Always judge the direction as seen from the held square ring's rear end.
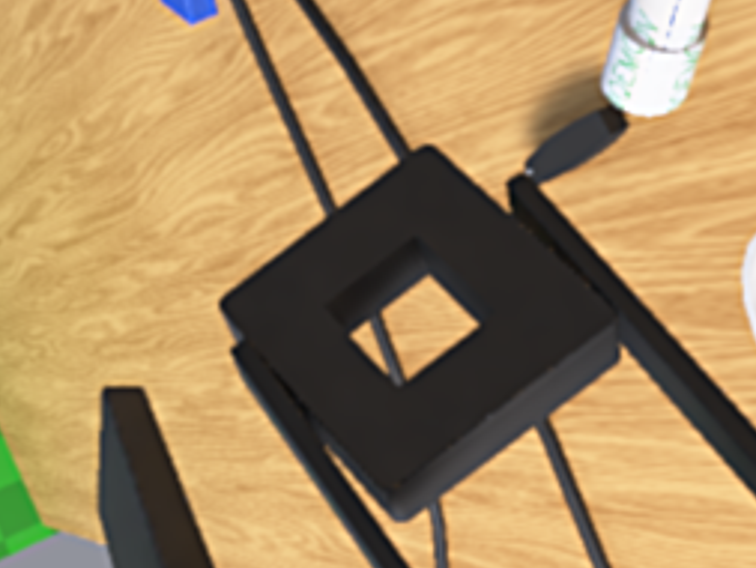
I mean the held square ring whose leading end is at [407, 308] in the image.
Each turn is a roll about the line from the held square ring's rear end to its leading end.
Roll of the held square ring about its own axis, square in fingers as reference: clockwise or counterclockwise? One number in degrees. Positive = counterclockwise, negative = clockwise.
-5.9
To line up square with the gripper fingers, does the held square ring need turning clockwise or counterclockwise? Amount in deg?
counterclockwise, 5.9°
